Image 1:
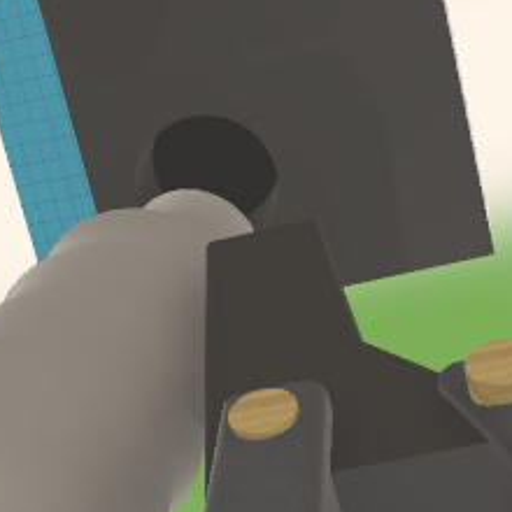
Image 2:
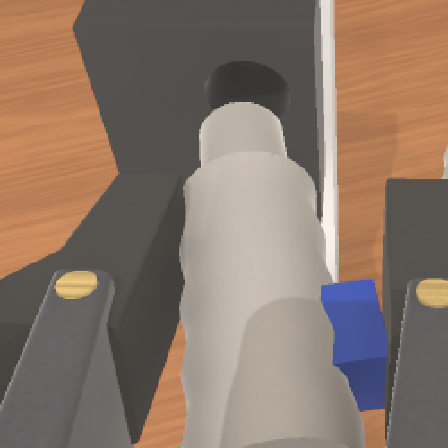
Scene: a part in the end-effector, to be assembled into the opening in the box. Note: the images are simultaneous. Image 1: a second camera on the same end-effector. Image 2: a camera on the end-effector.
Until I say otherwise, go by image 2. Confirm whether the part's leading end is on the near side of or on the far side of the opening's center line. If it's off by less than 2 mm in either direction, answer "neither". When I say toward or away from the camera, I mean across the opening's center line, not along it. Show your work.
Image 2: tip at (241, 133), opening at (247, 94)
Image 1: tip at (195, 253), opening at (206, 187)
Let g be the gap along the axis, d the offset away from image 2's camera, and s the offset to the right in image 2
s ≈ 0.1 mm
In image 2 it looks 7.0 mm out along the axis: 0.66 g + 0.75 d = 7.0
In image 1 it looks 7.0 mm out along the axis: 0.22 g - 0.91 d + 0.34 s = 7.0
Solving: g = 15.1 mm, d = -4.0 mm
Final answer: Near side
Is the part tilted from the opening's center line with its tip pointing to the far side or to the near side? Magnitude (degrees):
6° to the far side
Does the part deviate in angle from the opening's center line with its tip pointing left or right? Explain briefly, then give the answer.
Tip at (241, 133)
50 mm back along its center line: (266, 373)
If it were straight, that would be at (194, 389)
The difference has a component of 67.6 px right
At about 7.57 px/mm, that's 67.6 / 7.57 = 8.9 mm
Its back end leans asin(8.9 / 50) = 10° that way, so its tip points left
Final answer: Left
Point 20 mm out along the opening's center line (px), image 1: (191, 226)
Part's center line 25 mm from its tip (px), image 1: (123, 350)
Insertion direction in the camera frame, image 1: [0.11, -0.27, 0.96]
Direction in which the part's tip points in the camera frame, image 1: [0.28, -0.37, 0.89]
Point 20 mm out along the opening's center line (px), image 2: (234, 167)
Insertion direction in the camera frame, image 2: [0.03, -0.73, 0.69]
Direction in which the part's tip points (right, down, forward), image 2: [-0.16, -0.67, 0.72]
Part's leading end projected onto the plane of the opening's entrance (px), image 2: (251, 79)
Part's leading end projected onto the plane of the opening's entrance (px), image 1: (206, 220)
